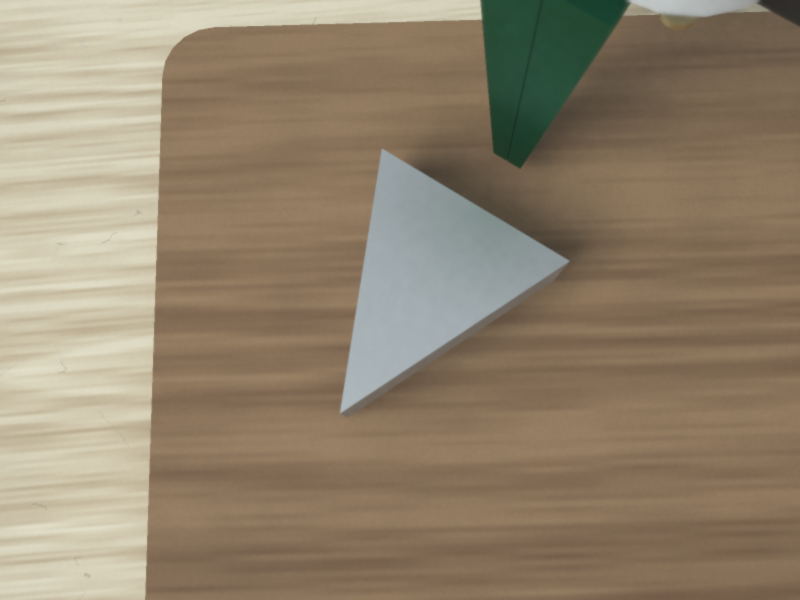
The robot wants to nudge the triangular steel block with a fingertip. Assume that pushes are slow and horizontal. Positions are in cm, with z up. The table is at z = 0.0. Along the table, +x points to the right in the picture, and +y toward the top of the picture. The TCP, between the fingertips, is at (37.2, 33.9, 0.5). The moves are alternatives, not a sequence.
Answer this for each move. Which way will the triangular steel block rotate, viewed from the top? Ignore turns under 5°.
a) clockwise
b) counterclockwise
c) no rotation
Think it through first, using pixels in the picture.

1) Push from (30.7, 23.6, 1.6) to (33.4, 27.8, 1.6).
Center of mass: (429, 281)
Path: (240, 573) to (364, 379)
The line of the push goes through the center of mass.
That leaves almost no lever to turn it.
Answer: c

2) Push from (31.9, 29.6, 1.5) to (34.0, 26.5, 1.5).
Center of mass: (429, 281)
Path: (299, 301) to (390, 439)
Looking along the push, its line passes 2.8 cm right of the center of mass.
Pushing on the right turns it counterclockwise.
Answer: b
